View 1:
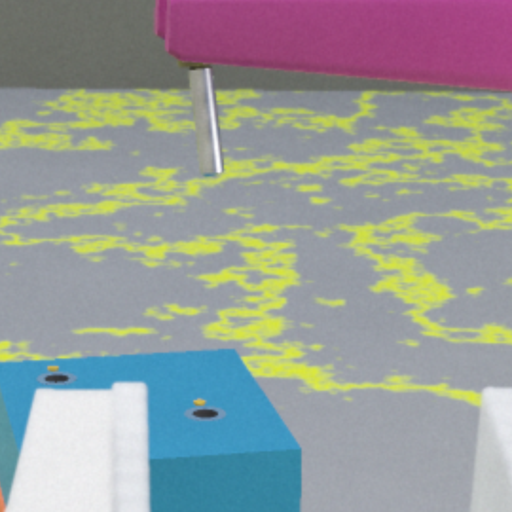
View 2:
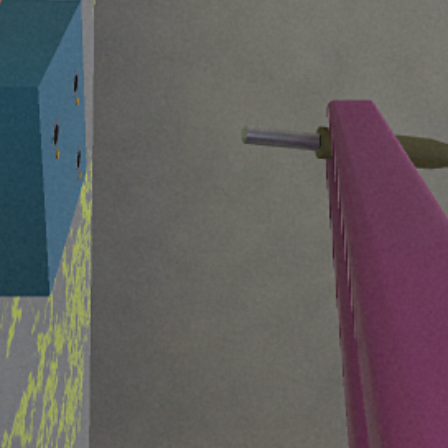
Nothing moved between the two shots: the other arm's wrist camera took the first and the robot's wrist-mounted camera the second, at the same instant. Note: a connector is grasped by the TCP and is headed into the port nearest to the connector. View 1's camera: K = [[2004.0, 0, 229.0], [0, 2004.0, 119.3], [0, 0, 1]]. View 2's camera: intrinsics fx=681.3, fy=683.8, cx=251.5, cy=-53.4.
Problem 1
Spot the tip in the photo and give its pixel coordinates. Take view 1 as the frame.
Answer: x=212, y=175
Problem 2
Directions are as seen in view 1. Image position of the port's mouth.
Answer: x=205, y=413
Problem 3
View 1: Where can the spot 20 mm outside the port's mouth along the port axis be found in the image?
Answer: x=206, y=298
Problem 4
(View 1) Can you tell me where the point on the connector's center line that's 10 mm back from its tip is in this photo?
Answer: x=205, y=114
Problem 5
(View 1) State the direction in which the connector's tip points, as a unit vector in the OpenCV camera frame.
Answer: [0.11, 0.99, 0.06]
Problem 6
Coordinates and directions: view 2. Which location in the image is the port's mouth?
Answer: x=55, y=134
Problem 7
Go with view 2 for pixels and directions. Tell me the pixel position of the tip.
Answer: x=242, y=134
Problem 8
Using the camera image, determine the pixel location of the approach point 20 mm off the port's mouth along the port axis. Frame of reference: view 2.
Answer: x=147, y=135
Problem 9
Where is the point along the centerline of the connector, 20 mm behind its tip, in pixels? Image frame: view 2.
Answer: x=327, y=143
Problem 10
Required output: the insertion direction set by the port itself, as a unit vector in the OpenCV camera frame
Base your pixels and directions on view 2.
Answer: [-1.00, -0.03, -0.06]
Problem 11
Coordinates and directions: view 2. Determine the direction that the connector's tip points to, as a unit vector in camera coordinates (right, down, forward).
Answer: [-0.97, -0.15, -0.19]
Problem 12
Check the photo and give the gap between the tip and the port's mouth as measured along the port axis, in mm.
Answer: 40.9
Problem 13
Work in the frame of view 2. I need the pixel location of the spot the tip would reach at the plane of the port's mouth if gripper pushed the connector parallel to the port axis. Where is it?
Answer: x=54, y=131
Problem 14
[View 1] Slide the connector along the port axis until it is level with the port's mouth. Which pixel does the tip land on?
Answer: x=211, y=415
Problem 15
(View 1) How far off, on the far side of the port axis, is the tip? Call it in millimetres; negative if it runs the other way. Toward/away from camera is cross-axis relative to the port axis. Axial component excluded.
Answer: -1.0
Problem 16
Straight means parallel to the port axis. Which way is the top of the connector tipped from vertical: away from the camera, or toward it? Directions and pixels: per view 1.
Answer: away
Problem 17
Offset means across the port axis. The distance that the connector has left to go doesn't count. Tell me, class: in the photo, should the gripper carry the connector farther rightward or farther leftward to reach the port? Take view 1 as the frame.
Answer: It should carry it farther leftward.
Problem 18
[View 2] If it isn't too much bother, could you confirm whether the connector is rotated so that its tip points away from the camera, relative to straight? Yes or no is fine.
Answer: No
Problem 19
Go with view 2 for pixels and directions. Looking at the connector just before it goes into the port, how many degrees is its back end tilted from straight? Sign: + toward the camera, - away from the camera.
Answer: -9°
